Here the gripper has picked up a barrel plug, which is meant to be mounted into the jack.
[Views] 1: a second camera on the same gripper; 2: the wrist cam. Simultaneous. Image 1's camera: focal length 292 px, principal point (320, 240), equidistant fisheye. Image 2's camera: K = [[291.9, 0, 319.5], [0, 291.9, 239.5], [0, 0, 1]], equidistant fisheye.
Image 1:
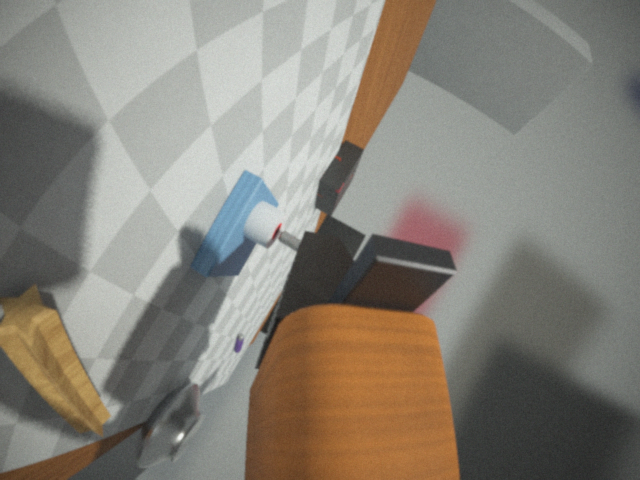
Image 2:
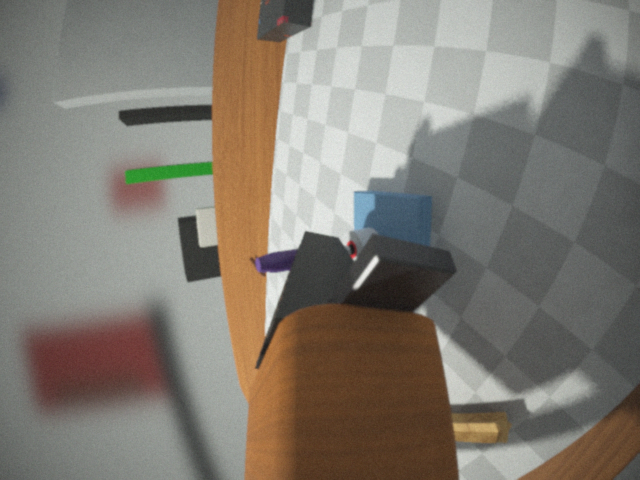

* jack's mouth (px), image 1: (276, 231)
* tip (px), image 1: (280, 235)
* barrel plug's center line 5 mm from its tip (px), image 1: (289, 240)
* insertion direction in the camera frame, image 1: [-0.87, -0.48, 0.07]
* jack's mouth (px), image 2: (351, 249)
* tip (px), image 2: (348, 250)
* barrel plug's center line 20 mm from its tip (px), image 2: (311, 256)
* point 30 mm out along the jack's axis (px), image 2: (295, 260)
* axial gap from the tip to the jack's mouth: 2.4 mm
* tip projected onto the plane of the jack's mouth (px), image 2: (352, 249)
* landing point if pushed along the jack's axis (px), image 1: (276, 232)

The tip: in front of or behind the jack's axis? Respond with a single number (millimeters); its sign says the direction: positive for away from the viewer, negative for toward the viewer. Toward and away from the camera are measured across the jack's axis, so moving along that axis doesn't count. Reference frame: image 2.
-0.6
